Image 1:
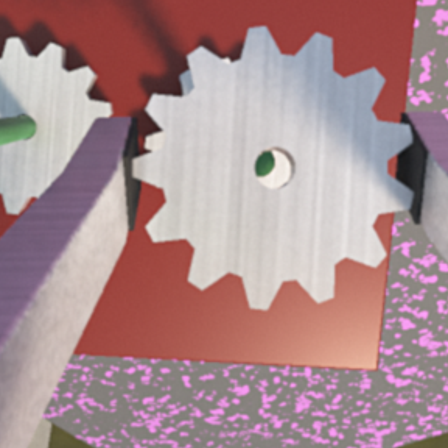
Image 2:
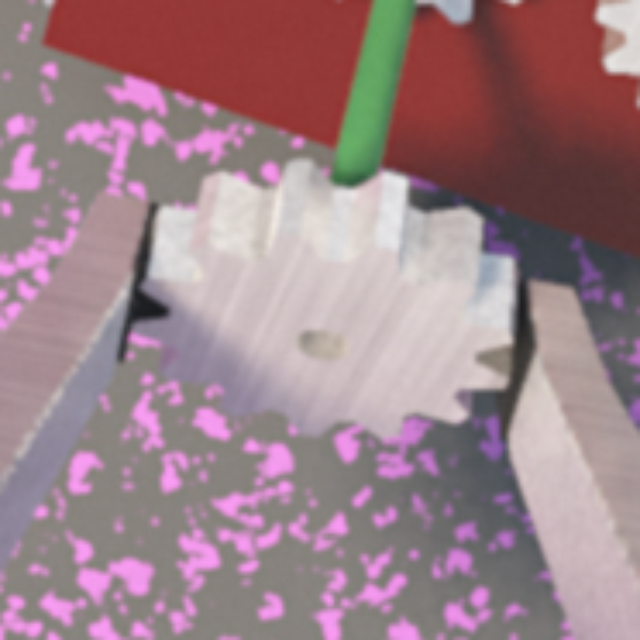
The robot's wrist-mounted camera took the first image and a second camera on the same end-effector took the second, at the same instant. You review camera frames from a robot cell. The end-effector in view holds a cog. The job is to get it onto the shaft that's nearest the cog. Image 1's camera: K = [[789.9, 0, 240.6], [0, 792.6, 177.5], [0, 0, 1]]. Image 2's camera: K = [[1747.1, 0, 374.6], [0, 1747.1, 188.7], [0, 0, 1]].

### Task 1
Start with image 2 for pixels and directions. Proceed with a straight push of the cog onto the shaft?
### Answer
No. Swing the cog's rear end 4° left and 7° closer to the camera, pivoting on its leading end. Then slide it straight on.
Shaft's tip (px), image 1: (260, 161)
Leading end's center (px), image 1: (271, 169)
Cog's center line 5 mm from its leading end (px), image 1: (273, 168)
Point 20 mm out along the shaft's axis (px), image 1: (277, 171)
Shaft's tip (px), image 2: (351, 186)
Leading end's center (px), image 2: (331, 275)
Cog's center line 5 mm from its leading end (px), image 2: (326, 312)
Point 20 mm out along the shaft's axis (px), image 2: (321, 314)
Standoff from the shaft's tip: 14.2 mm
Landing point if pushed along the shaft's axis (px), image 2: (352, 185)
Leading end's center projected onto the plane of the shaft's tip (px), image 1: (259, 162)
